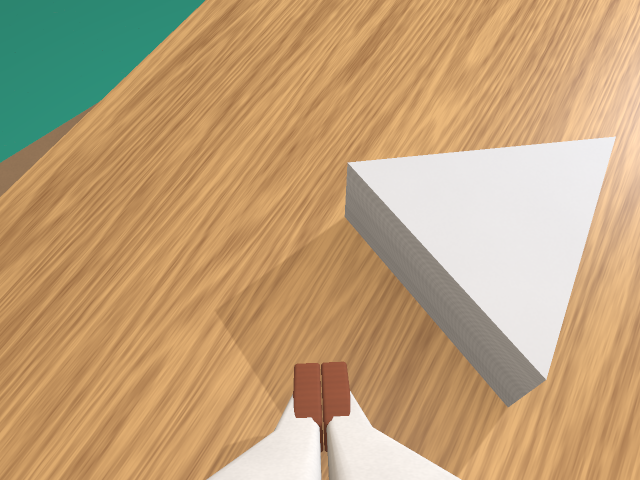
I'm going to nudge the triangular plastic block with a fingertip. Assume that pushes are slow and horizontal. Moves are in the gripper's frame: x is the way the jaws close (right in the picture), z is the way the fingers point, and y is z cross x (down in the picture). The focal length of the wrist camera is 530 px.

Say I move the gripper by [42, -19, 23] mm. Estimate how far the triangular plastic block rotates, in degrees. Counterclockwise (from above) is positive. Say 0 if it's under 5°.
0

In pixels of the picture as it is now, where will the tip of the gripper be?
[457, 268]

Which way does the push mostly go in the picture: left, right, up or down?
right

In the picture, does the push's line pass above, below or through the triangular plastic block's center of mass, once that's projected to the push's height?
Through it
